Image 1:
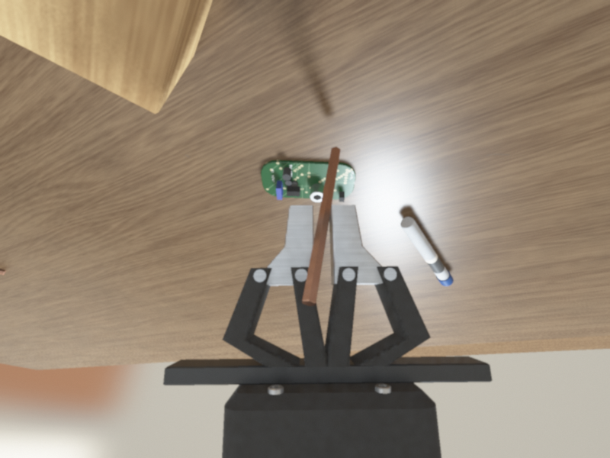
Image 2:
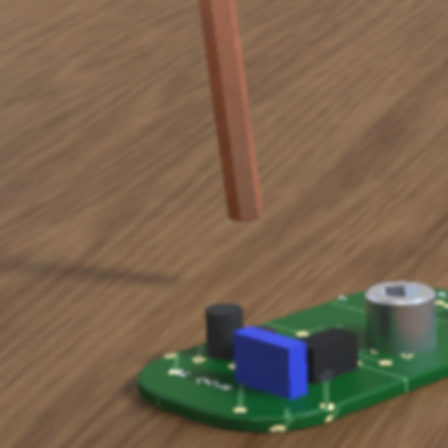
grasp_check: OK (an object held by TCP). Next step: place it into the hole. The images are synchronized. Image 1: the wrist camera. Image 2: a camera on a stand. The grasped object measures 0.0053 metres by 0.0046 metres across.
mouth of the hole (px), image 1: (317, 197)
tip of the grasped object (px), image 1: (335, 150)
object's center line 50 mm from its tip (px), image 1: (321, 229)
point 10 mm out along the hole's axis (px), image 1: (316, 210)
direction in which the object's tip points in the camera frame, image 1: [0.18, -0.79, 0.59]
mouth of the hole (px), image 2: (400, 291)
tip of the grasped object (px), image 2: (246, 216)
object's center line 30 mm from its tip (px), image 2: (219, 21)
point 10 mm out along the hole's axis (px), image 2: (398, 218)
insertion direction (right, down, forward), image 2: [0.05, 0.98, 0.18]
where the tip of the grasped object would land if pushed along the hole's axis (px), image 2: (246, 227)
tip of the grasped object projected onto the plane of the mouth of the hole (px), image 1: (335, 148)
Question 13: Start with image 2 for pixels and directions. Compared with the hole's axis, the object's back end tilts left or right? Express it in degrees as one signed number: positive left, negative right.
5
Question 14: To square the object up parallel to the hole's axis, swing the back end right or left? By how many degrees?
right, 5°
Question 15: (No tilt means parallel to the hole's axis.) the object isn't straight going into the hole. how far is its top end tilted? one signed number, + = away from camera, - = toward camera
-5°
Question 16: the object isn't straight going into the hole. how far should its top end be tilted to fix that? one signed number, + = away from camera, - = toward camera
+5°
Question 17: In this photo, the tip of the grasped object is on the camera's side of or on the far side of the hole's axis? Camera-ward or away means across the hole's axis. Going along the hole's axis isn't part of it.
far side
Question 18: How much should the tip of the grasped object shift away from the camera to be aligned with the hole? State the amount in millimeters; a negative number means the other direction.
-32.6
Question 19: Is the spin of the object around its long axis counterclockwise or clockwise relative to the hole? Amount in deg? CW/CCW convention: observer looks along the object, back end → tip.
Unclear from this view: probably between 23° clockwise and 7° counterclockwise. A closer look or another angle would help.
